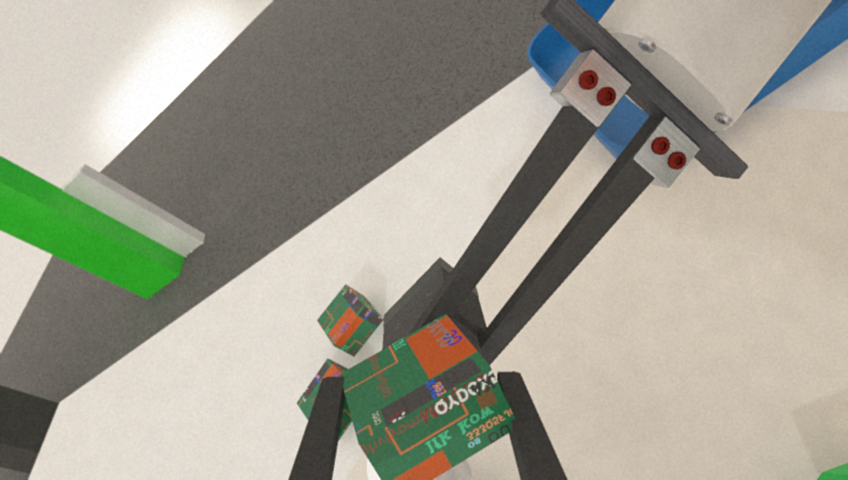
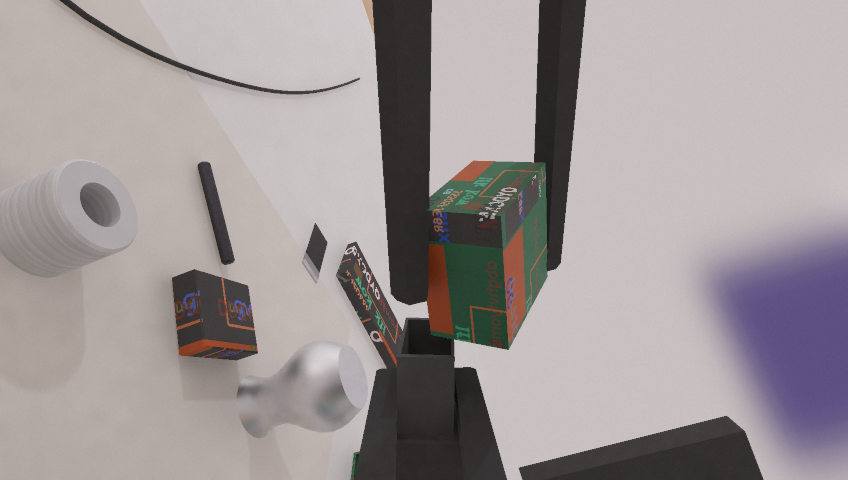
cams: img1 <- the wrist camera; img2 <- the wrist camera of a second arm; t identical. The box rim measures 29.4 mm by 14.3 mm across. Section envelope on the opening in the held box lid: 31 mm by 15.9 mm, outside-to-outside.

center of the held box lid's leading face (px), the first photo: [407, 369]
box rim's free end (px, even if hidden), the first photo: [437, 388]
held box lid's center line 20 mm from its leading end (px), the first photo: [426, 405]
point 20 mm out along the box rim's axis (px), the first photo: [441, 431]
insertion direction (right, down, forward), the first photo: [-0.03, -0.36, 0.93]
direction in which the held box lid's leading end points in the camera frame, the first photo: [-0.27, -0.24, 0.93]
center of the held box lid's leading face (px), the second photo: [493, 304]
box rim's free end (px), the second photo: [427, 335]
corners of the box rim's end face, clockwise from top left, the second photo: [405, 317], [453, 318], [454, 358], [396, 356]
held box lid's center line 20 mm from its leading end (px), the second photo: [488, 234]
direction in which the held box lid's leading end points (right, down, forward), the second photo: [0.12, 0.90, 0.42]
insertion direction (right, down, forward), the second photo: [0.00, 0.98, 0.19]
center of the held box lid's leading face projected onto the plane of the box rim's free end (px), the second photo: [492, 343]
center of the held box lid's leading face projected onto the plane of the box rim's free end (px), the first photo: [407, 349]
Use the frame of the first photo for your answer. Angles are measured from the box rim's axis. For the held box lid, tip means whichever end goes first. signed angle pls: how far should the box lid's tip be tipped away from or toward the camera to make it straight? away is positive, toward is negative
-6°
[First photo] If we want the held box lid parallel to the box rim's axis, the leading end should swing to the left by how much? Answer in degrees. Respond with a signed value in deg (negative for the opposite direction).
-14
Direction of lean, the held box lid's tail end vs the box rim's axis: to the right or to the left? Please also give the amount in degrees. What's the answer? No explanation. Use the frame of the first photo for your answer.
right, 14°
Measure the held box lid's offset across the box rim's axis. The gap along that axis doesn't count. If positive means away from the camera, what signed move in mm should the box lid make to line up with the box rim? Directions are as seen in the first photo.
+15.3 mm
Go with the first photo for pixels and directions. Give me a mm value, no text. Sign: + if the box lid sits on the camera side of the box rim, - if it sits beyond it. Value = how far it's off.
15.3
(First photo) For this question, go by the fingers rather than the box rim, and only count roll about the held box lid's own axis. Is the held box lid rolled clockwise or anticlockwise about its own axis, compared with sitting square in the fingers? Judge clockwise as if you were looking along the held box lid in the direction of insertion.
anticlockwise
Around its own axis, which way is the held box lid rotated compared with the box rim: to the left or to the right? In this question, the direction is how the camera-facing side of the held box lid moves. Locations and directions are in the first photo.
right
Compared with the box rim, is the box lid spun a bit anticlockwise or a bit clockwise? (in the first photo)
clockwise
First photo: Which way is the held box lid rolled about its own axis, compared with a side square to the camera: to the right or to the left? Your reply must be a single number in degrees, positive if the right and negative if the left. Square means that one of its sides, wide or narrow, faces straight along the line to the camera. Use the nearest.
0
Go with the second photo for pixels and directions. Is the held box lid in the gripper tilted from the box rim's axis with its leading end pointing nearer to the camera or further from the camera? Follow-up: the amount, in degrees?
further, 15°
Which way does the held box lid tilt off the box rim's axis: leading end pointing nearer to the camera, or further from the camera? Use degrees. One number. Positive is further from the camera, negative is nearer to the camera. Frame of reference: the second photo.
15
